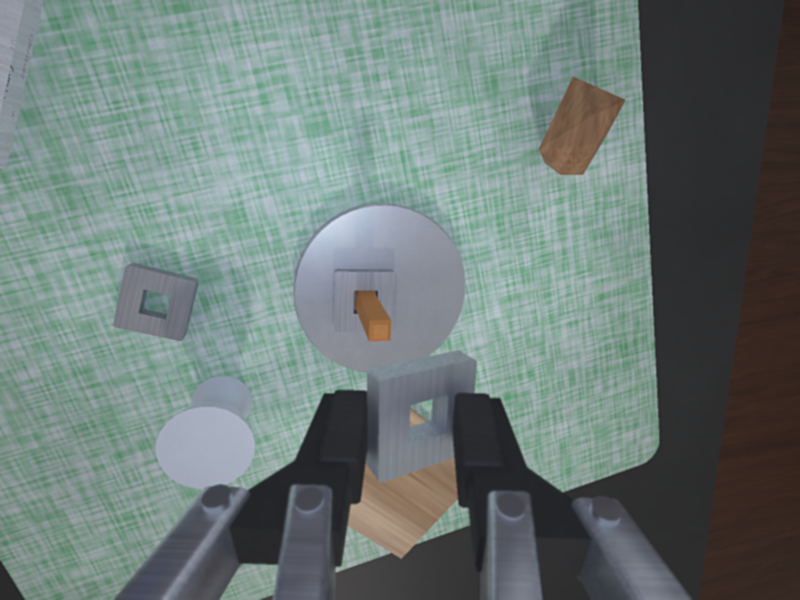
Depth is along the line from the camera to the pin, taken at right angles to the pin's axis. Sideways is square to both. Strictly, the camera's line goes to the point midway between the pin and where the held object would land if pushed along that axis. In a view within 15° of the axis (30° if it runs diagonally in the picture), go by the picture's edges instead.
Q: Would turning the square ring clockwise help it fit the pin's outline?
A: Yes.
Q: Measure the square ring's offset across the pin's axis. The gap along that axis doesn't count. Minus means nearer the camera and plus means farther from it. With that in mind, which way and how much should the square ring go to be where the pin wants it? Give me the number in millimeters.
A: -2.6 mm
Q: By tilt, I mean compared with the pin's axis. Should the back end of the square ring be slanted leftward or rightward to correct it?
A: It should be slanted leftward.
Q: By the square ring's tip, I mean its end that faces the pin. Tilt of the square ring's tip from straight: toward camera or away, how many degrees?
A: Toward, 9°
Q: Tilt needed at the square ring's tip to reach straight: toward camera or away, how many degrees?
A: Away, 9°
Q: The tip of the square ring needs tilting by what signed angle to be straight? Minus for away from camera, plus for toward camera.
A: -9°
